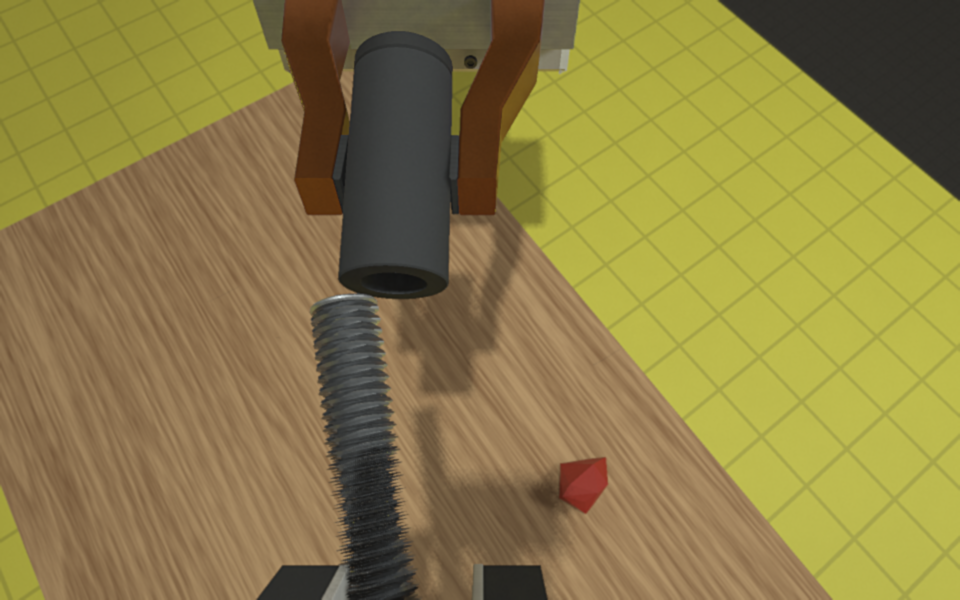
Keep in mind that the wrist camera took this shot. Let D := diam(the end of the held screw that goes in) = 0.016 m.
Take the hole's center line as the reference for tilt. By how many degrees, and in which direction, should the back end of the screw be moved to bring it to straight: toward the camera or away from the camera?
2°, away from the camera

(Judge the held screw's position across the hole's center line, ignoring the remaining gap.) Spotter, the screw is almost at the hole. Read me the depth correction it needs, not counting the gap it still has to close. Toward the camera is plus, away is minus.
-2.9 mm

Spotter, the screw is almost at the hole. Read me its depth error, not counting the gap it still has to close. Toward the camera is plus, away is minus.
+2.9 mm

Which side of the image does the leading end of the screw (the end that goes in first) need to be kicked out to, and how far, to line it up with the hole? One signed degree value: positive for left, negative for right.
-11°

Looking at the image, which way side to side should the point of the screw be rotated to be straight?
Right

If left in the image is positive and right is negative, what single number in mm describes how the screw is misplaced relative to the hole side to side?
+11.3 mm

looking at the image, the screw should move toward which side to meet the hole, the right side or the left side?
the right side
